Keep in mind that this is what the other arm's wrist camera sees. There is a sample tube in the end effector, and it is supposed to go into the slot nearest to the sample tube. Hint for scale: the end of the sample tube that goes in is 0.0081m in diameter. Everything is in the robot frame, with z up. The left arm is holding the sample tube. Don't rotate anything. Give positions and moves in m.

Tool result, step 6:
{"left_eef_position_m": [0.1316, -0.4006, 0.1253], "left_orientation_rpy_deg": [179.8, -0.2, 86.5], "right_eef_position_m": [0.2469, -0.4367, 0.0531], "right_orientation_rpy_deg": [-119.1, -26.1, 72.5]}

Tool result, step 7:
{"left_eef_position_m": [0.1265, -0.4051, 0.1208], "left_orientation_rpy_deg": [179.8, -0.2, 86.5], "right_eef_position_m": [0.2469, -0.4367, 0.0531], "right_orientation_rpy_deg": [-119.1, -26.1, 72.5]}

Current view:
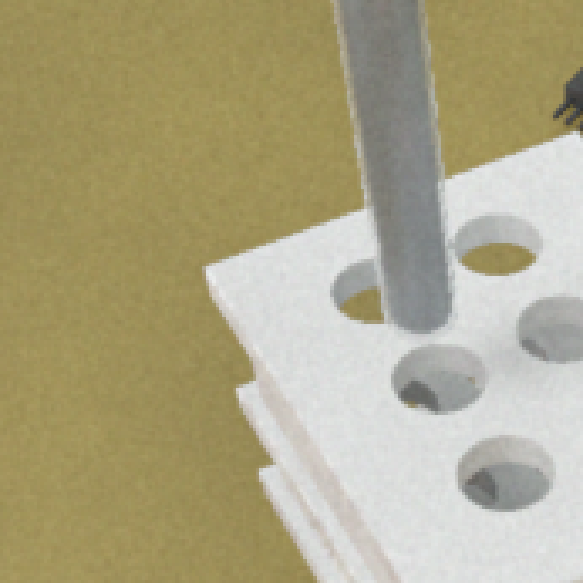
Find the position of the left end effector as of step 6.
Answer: [0.1316, -0.4006, 0.1253]
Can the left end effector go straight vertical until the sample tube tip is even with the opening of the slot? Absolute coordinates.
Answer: [0.1265, -0.4051, 0.1104]
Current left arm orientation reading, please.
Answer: [179.8, -0.2, 86.5]
